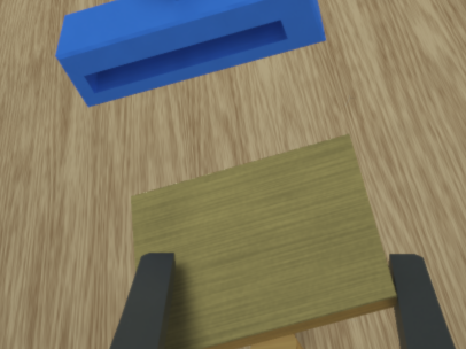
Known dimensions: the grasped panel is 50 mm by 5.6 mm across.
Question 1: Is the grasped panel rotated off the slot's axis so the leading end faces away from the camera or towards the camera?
towards
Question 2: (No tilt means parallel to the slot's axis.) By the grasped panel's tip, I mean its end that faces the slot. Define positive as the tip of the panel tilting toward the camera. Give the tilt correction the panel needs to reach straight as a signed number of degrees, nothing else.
-12
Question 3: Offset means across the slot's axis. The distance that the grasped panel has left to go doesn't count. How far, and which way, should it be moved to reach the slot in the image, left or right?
12.6 mm left
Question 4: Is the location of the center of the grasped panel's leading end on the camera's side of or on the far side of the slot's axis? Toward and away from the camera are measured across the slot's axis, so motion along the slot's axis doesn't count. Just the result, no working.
far side
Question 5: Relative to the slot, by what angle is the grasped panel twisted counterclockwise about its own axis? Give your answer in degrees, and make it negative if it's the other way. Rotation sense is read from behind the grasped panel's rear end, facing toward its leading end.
-1
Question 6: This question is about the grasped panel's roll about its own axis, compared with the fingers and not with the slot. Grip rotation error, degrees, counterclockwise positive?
+13°
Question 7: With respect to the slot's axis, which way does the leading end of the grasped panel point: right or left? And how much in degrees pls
6° left
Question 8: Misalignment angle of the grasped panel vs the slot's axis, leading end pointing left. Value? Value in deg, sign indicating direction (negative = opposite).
6
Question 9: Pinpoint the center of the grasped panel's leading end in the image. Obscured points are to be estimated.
(241, 170)
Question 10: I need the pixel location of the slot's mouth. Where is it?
(185, 57)
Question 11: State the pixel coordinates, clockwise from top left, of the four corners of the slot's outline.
(83, 76), (280, 19), (287, 38), (94, 93)
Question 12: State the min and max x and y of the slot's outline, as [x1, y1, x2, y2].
[83, 19, 287, 93]
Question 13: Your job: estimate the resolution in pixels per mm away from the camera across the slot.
3.1
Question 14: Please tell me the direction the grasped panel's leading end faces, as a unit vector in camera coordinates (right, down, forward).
[-0.17, -0.75, 0.64]
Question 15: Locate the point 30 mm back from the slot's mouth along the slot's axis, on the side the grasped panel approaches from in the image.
(182, 149)
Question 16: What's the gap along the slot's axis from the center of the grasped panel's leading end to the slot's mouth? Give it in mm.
29.3 mm
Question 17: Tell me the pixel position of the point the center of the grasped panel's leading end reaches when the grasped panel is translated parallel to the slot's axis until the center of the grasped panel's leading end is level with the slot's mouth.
(236, 81)
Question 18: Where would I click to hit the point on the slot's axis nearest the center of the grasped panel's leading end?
(183, 146)
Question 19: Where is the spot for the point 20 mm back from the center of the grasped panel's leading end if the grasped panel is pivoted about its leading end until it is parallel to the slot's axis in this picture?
(246, 247)
